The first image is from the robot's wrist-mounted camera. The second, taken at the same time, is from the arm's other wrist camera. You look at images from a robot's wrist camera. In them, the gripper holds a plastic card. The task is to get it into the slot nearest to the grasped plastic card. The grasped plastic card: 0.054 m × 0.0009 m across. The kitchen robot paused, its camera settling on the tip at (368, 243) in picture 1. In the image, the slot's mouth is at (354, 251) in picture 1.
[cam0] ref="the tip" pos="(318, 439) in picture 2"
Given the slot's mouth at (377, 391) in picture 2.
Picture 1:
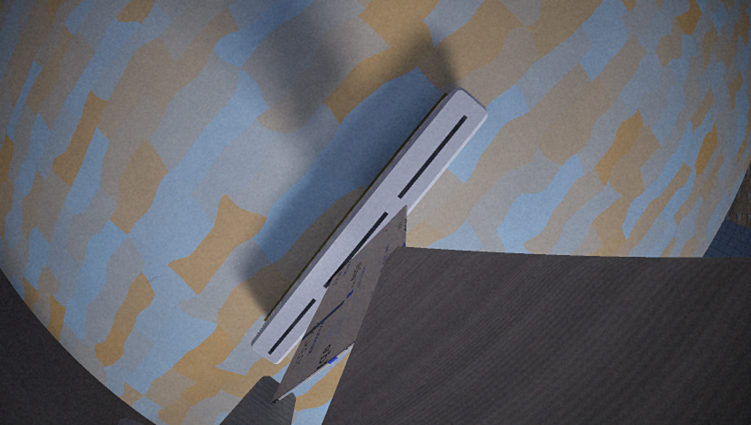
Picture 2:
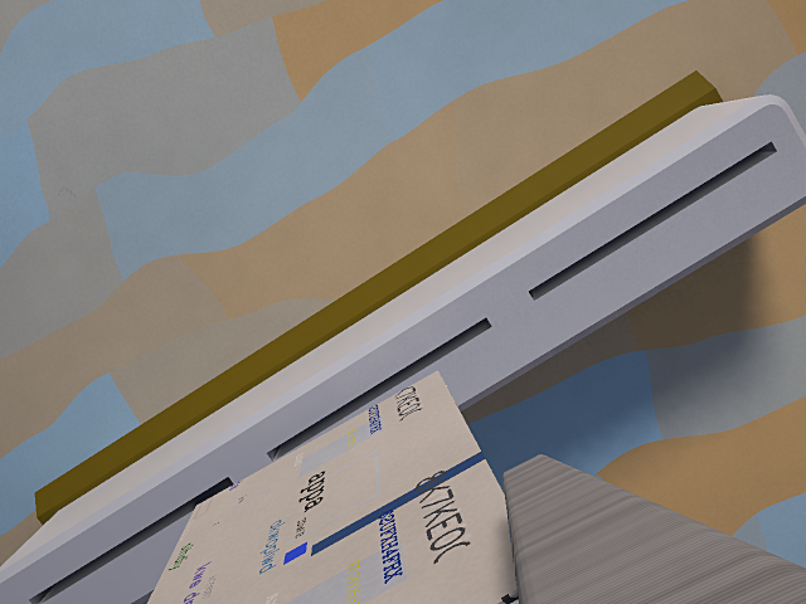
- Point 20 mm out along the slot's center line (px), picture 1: (350, 264)
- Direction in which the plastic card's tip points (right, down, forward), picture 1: [0.11, -0.27, 0.96]
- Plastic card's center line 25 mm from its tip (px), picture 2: (312, 484)
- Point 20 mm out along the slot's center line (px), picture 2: (370, 422)
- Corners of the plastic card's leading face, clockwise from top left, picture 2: (202, 501), (431, 373), (433, 377), (205, 505)
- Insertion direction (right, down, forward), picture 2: [0.03, -0.18, 0.98]
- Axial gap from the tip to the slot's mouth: 13.9 mm
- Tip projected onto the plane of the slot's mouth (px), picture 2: (327, 416)
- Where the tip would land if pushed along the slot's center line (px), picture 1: (369, 236)

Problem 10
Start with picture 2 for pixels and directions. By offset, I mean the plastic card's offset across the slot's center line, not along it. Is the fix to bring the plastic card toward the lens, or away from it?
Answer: Toward the lens, 8.5 mm.

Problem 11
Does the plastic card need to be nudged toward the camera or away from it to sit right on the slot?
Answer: Toward it

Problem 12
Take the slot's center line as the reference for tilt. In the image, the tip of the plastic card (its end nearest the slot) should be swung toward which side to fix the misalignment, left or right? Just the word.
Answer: right

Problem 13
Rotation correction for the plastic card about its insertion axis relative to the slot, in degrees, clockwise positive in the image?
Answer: -4

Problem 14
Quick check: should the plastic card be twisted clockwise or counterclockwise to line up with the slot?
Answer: counterclockwise

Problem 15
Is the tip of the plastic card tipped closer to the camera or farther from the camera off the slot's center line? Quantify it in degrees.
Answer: 5° farther

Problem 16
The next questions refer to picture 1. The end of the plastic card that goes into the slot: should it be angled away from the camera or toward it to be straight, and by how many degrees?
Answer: Away from the camera, 6°

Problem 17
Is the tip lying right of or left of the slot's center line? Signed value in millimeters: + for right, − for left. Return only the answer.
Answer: +5.8

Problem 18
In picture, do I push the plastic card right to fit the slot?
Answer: No
